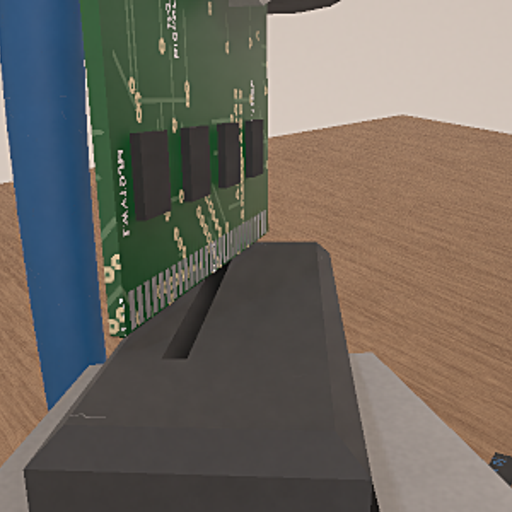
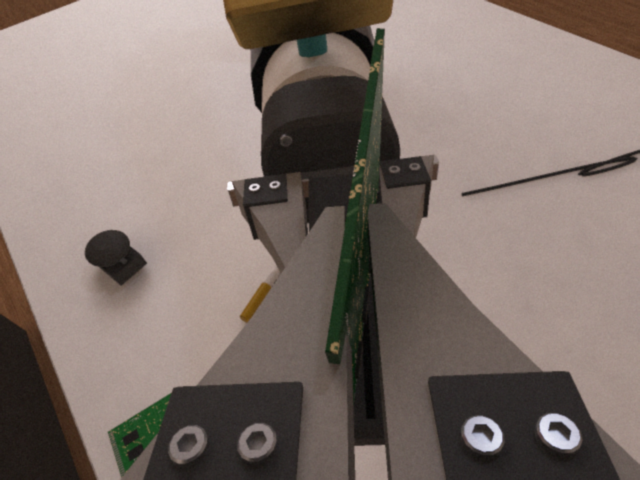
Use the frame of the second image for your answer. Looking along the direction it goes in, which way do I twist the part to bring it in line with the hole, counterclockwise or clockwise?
Twist it 10° counterclockwise.
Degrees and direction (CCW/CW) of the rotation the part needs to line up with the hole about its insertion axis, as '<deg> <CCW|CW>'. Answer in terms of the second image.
10 CCW
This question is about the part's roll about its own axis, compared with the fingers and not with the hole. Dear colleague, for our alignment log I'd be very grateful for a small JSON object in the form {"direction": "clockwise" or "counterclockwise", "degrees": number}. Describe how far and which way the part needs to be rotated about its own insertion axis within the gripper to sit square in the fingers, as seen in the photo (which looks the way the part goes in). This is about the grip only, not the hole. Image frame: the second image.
{"direction": "counterclockwise", "degrees": 10}
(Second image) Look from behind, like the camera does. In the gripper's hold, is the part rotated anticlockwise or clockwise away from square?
It's rotated clockwise by 10 degrees.
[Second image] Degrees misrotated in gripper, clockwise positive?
+10°
